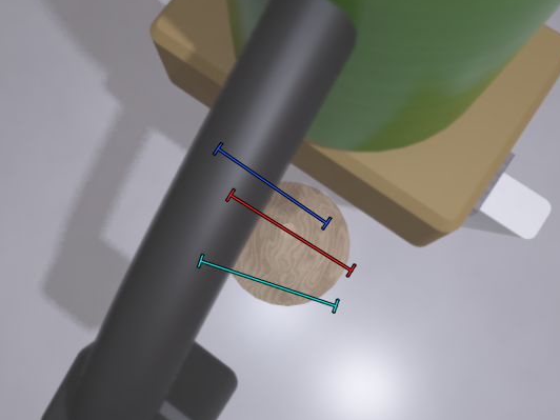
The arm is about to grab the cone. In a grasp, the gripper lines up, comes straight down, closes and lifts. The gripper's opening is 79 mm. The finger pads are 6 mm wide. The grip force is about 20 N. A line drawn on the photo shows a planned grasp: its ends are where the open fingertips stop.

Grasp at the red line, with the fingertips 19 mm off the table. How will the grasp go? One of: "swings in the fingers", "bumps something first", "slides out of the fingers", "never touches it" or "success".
slides out of the fingers
